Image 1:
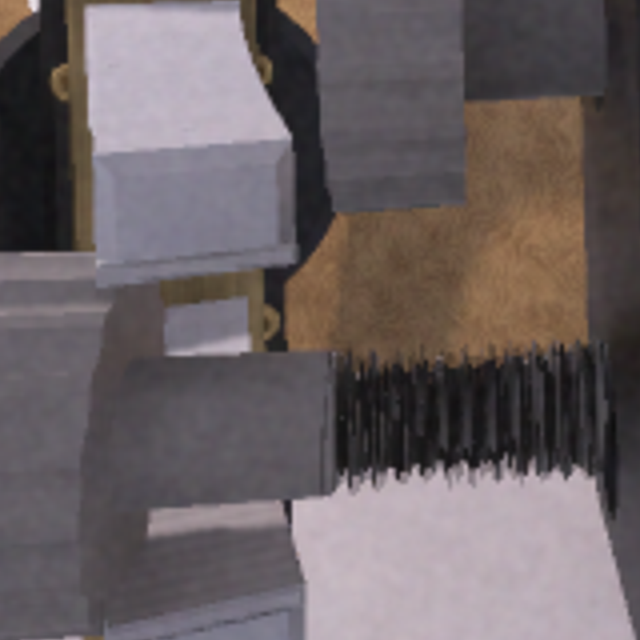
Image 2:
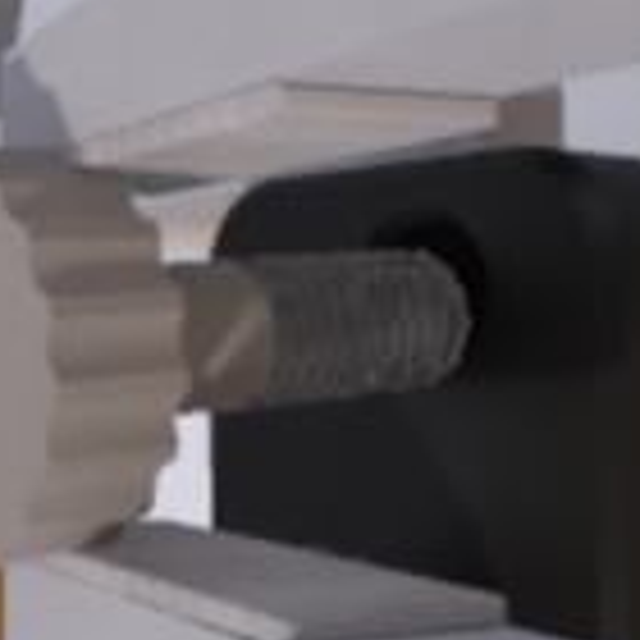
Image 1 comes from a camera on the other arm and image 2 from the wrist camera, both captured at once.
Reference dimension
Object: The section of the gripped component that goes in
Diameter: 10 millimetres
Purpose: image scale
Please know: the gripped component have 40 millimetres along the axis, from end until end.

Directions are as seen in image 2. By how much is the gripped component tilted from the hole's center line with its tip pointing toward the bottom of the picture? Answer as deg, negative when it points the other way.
-3
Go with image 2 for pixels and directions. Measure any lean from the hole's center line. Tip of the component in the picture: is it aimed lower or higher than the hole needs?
higher
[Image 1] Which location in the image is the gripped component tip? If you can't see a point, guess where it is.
[600, 406]
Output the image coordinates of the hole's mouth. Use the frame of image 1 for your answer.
[607, 429]
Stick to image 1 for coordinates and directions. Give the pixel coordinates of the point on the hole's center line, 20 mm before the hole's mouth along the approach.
[317, 463]
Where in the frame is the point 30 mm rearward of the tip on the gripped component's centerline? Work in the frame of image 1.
[152, 431]
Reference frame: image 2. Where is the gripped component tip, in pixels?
[415, 317]
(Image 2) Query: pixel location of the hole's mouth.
[418, 294]
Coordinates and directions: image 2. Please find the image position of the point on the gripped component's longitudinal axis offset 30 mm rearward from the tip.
[76, 347]
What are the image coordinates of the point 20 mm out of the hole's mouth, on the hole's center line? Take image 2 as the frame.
[207, 292]
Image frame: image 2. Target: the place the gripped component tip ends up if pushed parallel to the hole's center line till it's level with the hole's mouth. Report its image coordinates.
[419, 317]
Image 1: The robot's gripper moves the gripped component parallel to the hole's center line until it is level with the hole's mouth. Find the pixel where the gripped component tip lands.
[606, 406]
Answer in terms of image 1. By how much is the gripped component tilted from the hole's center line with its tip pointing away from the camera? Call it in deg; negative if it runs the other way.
1
